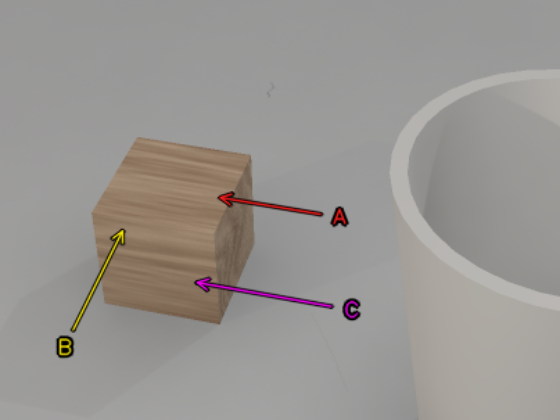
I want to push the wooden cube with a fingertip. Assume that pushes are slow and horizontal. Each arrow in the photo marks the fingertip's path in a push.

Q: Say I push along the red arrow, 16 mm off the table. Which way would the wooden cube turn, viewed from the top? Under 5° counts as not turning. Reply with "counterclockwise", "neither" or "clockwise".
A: counterclockwise

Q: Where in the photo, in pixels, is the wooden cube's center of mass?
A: [177, 229]

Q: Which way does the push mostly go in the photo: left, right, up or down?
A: left
